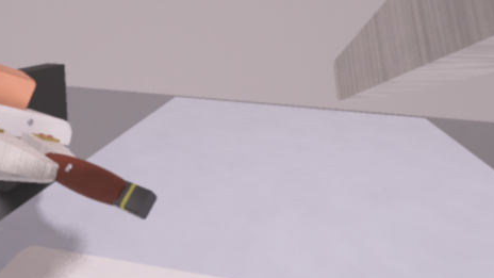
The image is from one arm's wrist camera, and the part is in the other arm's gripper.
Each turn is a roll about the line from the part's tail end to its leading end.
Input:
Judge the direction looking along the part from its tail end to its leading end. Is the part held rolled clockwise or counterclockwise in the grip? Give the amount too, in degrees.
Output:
counterclockwise, 24°

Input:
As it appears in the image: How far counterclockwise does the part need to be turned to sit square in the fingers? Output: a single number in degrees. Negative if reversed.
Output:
24

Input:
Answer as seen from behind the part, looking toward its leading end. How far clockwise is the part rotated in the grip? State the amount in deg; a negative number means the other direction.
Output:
-24
